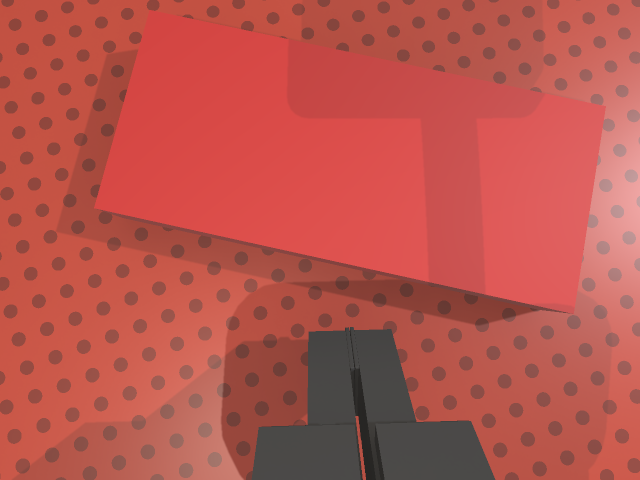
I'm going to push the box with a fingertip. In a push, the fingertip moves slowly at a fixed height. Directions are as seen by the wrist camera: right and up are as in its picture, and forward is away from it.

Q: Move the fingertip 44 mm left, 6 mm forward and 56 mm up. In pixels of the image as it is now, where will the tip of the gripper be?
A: (224, 188)

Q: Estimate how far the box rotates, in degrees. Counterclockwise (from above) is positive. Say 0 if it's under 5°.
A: -18

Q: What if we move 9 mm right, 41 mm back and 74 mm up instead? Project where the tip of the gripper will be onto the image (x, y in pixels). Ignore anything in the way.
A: (396, 90)
